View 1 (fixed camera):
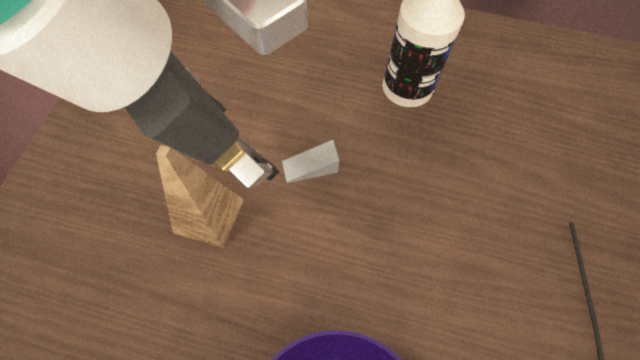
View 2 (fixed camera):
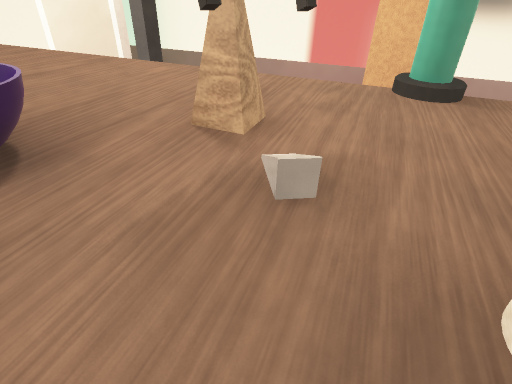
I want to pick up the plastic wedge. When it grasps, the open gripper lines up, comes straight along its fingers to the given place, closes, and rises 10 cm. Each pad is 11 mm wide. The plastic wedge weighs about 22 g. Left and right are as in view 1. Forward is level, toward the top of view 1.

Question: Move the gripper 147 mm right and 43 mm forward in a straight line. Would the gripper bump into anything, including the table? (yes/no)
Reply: no
